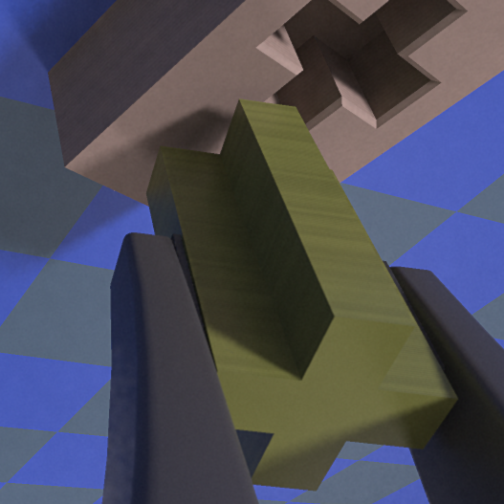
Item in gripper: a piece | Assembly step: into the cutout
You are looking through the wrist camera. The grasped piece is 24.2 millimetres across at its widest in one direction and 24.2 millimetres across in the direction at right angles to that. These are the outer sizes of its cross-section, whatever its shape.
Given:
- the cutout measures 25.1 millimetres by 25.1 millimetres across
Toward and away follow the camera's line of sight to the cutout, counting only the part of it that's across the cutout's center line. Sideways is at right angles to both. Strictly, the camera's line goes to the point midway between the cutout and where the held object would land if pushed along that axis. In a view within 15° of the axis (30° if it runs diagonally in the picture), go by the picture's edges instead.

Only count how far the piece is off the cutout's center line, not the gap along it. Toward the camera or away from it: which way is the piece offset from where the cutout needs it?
Away

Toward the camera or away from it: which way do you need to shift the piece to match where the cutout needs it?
Toward

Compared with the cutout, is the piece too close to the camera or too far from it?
Too far

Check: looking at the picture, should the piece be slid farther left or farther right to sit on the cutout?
Farther right

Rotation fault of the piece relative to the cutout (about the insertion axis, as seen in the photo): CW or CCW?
CCW

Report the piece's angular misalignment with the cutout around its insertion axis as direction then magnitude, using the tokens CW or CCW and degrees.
CCW 28

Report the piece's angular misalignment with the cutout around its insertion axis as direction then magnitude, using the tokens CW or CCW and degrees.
CCW 28

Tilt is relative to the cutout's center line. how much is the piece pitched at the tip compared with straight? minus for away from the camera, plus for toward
-17°

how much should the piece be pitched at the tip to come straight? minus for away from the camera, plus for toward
+17°
